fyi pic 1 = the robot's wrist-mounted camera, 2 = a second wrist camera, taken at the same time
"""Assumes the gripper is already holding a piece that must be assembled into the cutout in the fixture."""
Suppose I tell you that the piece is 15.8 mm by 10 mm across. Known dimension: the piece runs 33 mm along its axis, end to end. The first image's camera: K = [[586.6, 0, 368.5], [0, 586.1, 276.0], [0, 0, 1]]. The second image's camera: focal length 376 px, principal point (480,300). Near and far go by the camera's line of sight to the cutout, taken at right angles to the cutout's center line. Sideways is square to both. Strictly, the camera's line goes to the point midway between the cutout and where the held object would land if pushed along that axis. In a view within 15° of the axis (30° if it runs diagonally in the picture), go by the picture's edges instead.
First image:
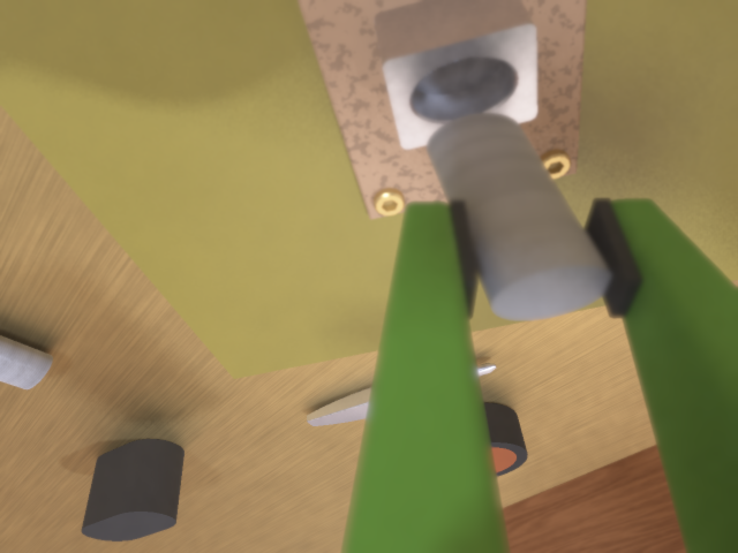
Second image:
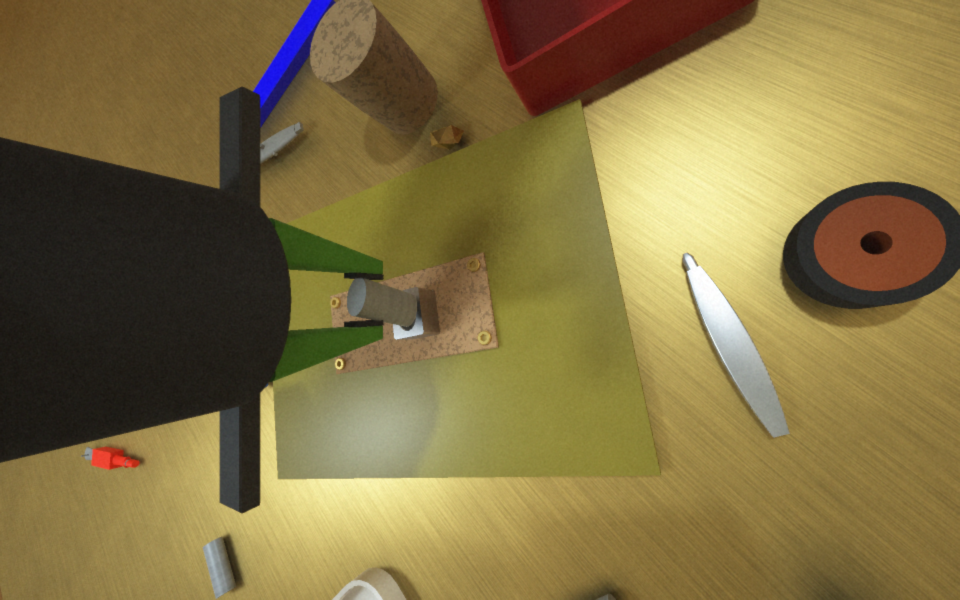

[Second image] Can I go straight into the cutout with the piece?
No. Tilt the piece's rear end 5 degrees down in the image and 2 degrees towards the camera, pivoting on its tip. Twist it 12 degrees counterclockwise, as seen from its rear end. Shift the piece 1.6 mm down in the image and 5.3 mm away from the camera. Then guide it straight in.
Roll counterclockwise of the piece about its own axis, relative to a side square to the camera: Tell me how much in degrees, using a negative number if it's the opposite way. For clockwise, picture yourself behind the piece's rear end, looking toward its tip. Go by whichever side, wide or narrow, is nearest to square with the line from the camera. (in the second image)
11
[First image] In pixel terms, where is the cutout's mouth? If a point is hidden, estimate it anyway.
(463,91)
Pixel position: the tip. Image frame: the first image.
(474,140)
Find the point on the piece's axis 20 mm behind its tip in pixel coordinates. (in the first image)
(516,224)
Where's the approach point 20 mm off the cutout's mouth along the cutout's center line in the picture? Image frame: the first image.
(490,173)
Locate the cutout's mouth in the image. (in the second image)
(406,313)
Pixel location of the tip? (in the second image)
(408,310)
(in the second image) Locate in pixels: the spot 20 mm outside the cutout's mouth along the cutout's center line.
(378,310)
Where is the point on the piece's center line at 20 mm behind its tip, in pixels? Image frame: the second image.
(379,302)
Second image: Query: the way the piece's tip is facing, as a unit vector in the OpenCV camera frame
[0.46, 0.19, 0.87]
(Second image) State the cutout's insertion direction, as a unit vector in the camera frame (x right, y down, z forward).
[0.44, 0.09, 0.90]
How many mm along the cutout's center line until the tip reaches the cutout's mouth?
5.5 mm
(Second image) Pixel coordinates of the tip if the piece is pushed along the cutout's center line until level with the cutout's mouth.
(415,310)
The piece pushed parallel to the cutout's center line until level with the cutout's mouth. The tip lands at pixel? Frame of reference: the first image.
(467,119)
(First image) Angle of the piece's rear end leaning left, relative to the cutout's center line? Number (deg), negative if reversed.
-6
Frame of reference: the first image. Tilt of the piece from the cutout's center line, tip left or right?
Left
